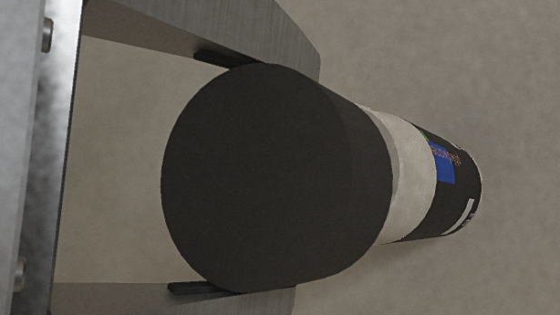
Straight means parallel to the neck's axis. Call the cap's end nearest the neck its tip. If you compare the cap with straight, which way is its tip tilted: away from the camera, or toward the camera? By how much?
Away from the camera, 4 degrees

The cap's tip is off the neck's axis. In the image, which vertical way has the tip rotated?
Down

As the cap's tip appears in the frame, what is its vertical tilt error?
Tip tilted down

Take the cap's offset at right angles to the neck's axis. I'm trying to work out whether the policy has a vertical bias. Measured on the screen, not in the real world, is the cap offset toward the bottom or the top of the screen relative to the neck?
Bottom

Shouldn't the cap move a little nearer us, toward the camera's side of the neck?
No
